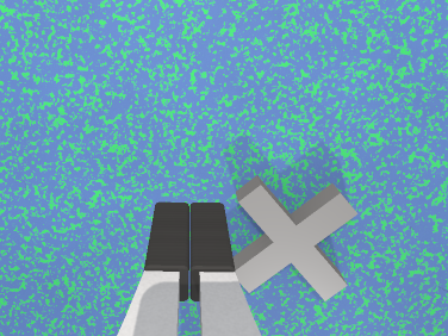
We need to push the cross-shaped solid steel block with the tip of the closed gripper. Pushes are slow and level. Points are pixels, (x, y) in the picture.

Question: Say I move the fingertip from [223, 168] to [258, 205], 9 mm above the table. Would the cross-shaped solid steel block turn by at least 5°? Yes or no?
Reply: No
